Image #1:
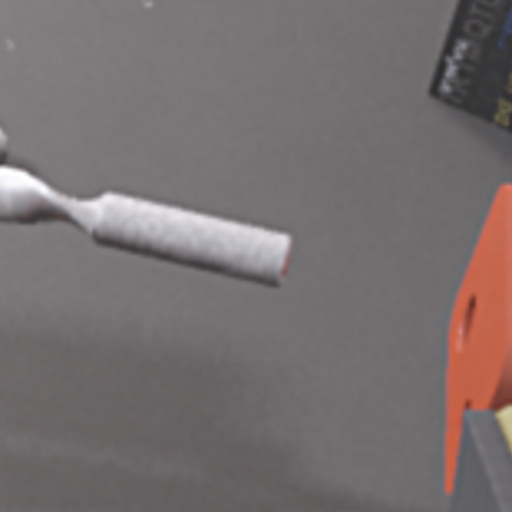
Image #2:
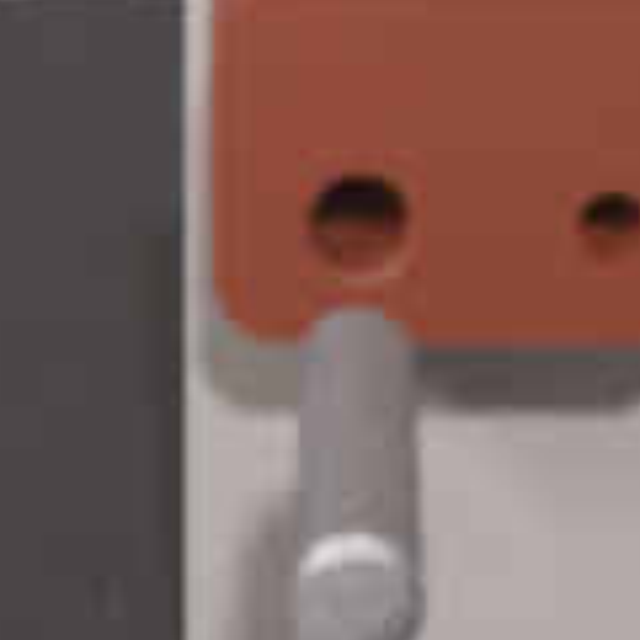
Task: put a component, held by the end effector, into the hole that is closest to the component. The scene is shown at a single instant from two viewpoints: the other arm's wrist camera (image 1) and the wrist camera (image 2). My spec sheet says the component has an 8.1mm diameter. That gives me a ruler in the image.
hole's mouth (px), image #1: (466,323)
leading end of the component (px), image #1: (287,263)
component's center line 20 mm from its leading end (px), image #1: (161,233)
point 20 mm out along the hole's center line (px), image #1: (339,298)
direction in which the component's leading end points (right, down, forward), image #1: [0.97, 0.25, -0.07]
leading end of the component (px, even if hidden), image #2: (358,358)
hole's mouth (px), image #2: (360,227)
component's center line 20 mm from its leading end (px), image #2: (357,513)
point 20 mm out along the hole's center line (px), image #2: (380,340)
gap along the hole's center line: 29 mm
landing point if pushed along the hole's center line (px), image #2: (332,192)
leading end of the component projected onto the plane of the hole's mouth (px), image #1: (472,299)
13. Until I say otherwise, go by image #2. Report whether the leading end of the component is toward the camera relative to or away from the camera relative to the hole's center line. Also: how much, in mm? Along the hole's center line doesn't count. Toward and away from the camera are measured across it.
3 mm toward
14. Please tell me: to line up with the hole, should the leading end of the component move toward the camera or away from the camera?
away
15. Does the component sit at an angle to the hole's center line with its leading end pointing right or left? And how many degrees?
4° right
